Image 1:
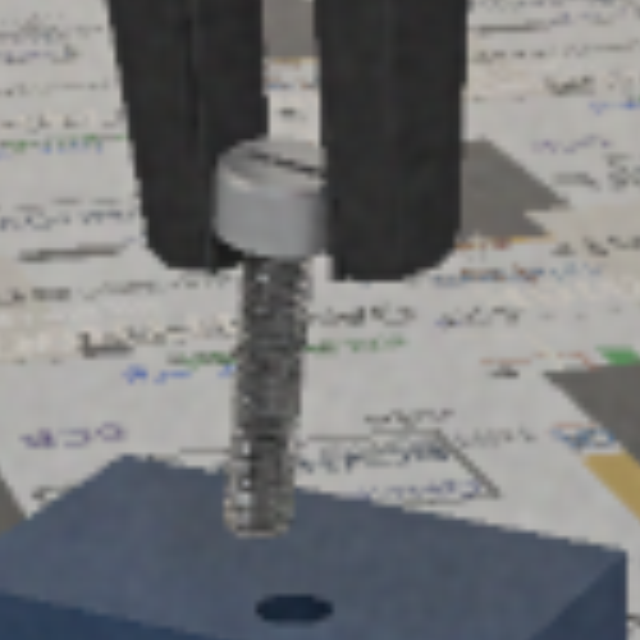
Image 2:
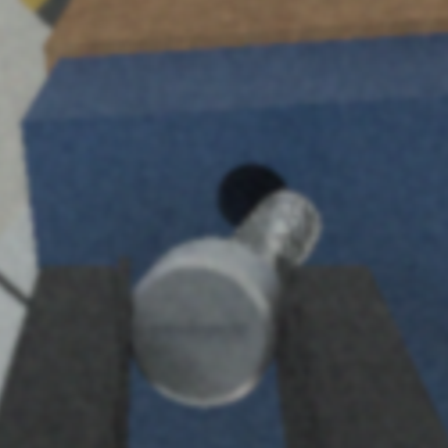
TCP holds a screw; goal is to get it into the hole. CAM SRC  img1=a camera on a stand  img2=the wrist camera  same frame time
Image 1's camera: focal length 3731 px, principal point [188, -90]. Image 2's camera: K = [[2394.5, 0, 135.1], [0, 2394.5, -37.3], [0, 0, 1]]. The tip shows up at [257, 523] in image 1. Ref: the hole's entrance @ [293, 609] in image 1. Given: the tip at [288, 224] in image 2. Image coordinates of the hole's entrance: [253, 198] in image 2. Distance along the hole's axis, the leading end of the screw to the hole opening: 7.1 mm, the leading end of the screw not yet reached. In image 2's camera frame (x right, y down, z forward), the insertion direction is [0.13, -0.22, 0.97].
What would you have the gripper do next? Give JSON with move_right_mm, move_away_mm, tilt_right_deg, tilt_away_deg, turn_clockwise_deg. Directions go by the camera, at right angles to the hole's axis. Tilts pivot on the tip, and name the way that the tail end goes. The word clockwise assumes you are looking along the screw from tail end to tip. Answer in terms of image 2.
{"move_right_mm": -3.5, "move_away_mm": 0.9, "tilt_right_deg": 8, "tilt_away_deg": 3, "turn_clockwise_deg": 0}
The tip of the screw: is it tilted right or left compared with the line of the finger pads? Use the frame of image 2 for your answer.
right
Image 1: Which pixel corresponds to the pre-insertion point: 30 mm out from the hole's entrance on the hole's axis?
[294, 277]
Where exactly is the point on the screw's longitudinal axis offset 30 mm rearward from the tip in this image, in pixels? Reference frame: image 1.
[281, 209]
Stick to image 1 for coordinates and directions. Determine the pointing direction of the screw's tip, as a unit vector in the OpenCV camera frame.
[-0.06, 0.93, 0.36]
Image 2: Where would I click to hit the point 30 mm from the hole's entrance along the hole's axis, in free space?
[223, 319]
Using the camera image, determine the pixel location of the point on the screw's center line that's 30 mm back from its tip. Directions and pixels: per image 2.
[210, 317]
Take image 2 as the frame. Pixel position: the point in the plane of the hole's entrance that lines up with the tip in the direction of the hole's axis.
[293, 198]
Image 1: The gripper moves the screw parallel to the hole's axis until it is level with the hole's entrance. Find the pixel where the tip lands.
[257, 600]
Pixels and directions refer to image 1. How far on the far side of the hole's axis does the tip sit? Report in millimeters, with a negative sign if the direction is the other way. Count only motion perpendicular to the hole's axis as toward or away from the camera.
+1.8
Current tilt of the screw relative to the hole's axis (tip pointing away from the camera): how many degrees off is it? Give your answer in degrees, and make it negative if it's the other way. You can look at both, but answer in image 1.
+8
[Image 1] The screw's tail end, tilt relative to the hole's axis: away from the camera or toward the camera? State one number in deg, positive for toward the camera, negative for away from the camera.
+8
